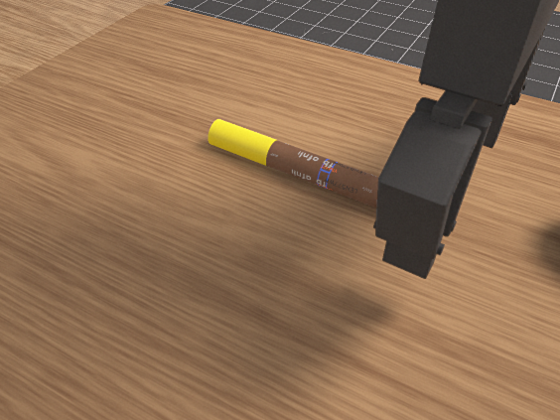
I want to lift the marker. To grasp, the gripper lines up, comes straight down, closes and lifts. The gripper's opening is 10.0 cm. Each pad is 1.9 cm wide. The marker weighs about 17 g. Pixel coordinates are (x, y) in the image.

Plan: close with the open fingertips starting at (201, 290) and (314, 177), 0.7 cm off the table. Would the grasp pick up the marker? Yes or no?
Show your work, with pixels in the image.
Way in: a finger hits the marker at (306, 155).
Answer: No
